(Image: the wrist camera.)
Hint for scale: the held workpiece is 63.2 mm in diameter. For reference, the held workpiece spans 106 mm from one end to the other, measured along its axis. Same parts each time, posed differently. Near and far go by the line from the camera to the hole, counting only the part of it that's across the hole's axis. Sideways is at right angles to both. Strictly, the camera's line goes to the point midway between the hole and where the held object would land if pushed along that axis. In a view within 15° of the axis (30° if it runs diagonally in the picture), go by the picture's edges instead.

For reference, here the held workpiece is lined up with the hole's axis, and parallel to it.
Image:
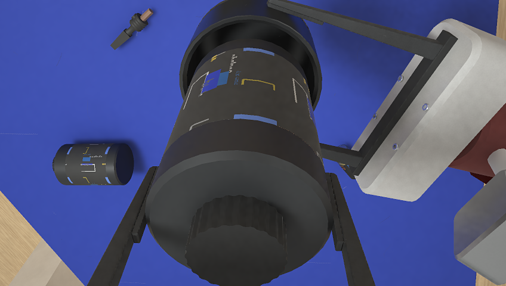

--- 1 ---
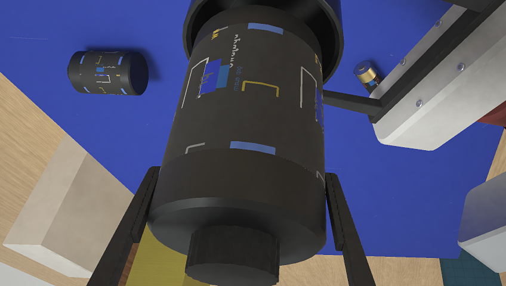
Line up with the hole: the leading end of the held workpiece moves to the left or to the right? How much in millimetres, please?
right, 1.8 mm
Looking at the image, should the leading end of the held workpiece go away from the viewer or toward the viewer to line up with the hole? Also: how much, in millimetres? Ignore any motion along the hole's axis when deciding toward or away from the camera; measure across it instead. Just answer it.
toward, 2.0 mm
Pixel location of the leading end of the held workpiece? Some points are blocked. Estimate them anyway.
x=257, y=57
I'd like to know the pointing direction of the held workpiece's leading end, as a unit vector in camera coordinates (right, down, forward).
[0.09, -0.82, 0.56]

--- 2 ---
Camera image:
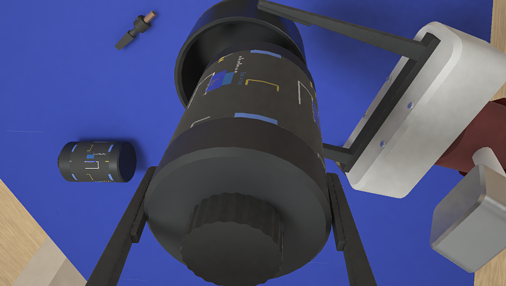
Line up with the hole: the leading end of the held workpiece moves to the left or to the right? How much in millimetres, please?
left, 9.9 mm
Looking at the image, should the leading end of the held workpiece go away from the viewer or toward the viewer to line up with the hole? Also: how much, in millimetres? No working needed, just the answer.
away, 3.9 mm
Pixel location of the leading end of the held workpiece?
x=257, y=96
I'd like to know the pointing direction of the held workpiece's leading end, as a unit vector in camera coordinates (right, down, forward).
[0.08, -0.57, 0.82]

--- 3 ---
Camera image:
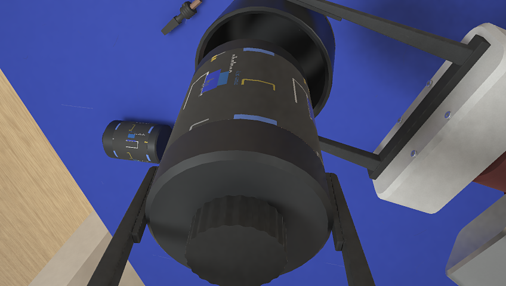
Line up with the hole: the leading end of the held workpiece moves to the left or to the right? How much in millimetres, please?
right, 2.2 mm
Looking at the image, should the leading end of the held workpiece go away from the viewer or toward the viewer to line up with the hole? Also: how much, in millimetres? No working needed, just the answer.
toward, 3.3 mm
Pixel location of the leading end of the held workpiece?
x=249, y=93
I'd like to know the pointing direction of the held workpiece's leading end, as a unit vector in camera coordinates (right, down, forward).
[0.03, -0.59, 0.81]

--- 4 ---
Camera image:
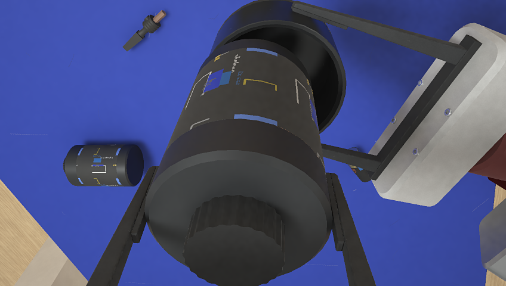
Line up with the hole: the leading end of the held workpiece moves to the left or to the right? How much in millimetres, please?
right, 11.1 mm
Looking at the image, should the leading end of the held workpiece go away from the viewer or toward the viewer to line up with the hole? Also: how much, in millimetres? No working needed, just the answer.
away, 1.3 mm
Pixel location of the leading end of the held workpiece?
x=253, y=94
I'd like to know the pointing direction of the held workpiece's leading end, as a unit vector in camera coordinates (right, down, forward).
[0.05, -0.59, 0.81]

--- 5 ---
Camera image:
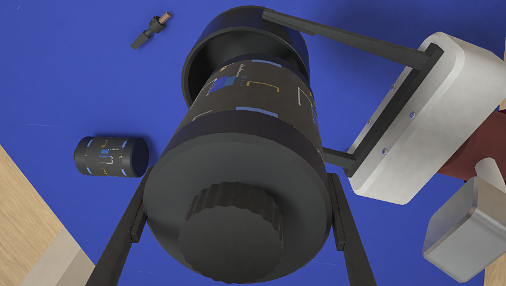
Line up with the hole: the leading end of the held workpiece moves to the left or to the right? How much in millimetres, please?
left, 9.5 mm
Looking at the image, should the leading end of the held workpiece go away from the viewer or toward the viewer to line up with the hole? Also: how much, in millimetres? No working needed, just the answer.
away, 4.1 mm
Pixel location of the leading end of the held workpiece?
x=257, y=108
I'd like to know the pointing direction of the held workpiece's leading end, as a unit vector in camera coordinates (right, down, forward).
[0.08, -0.47, 0.88]

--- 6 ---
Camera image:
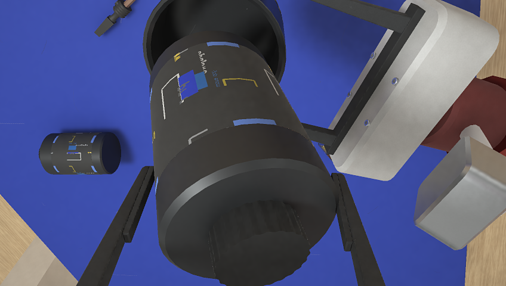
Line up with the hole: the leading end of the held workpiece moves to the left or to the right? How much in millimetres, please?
left, 2.3 mm
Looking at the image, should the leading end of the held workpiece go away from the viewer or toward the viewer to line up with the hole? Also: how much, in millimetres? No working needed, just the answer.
toward, 7.6 mm
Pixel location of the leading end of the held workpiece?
x=211, y=86
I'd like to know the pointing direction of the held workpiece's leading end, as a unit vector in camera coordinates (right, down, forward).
[-0.24, -0.64, 0.73]
